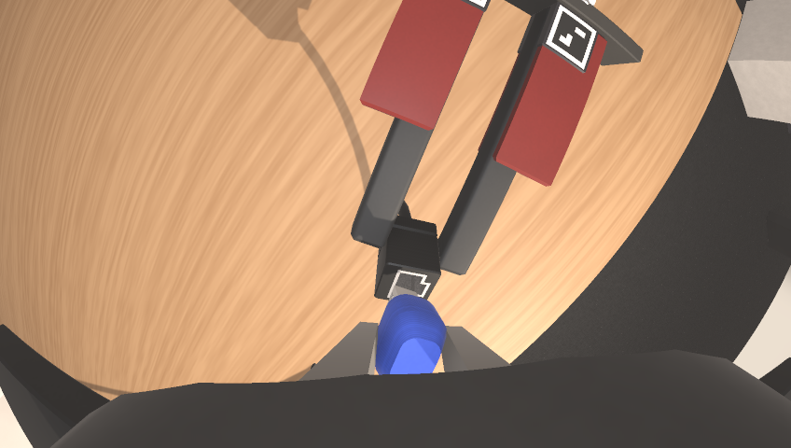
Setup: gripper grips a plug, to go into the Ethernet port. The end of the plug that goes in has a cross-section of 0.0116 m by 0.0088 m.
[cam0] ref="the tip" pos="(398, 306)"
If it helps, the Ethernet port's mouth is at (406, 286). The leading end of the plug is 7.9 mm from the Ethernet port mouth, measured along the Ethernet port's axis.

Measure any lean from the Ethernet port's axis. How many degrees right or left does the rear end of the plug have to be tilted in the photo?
7° left.
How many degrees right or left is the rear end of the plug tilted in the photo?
7° right.
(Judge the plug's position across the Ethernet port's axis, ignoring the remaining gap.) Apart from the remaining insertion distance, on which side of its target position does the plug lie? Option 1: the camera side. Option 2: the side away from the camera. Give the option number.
1
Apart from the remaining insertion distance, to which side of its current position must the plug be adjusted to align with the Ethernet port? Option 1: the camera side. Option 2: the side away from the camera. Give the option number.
2
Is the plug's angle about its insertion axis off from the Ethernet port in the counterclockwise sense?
No.
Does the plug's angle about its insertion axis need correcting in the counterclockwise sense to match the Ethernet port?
Yes.
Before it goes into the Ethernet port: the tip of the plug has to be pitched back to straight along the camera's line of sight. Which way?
Toward the lens
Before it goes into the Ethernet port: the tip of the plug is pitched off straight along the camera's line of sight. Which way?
Away from the lens
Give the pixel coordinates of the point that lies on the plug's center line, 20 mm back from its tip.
(407, 337)
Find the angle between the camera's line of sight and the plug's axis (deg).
22
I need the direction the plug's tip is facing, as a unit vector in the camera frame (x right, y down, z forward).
[-0.09, -0.10, 0.99]
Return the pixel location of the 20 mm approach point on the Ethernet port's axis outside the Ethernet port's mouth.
(405, 344)
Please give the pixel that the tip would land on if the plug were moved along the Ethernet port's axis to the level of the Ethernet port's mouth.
(398, 285)
